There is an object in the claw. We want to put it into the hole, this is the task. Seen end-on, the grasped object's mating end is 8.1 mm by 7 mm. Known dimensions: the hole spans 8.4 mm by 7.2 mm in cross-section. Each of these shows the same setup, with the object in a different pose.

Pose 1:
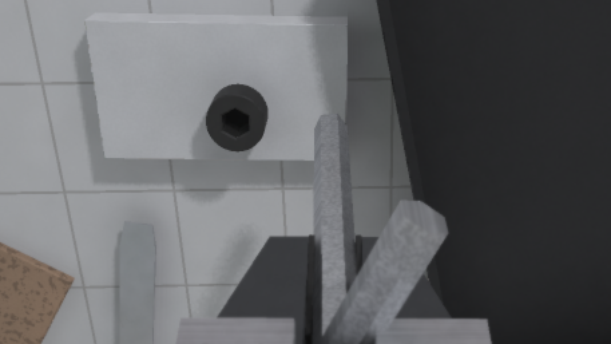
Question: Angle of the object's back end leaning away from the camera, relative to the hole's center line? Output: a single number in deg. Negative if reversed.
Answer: +7
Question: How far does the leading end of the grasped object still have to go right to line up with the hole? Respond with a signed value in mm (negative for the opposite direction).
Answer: -23.9
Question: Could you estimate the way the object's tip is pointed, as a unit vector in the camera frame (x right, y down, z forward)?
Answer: [-0.04, -0.60, 0.80]

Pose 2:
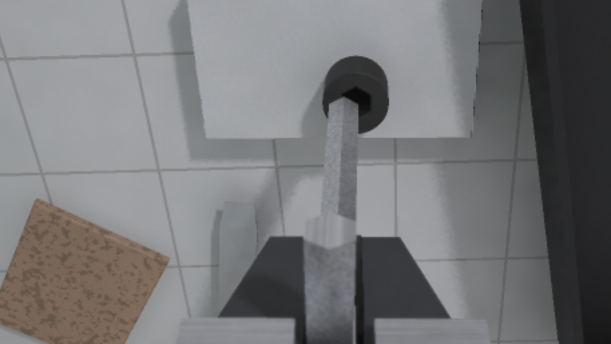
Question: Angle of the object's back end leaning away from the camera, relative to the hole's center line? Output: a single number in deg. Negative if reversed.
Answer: +5
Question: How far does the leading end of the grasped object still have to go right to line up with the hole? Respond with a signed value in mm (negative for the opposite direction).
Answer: +2.8
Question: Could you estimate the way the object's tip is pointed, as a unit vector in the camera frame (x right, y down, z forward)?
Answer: [0.01, -0.66, 0.75]

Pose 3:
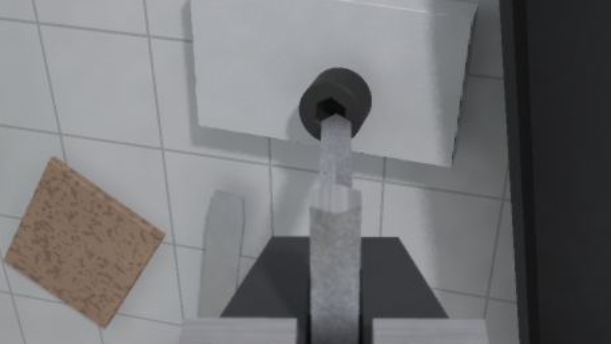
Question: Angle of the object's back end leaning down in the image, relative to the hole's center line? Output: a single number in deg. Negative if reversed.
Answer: +2
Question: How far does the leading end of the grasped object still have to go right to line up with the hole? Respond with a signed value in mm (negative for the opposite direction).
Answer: -2.2
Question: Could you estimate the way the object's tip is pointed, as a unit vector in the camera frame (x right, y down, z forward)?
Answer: [-0.02, -0.59, 0.81]
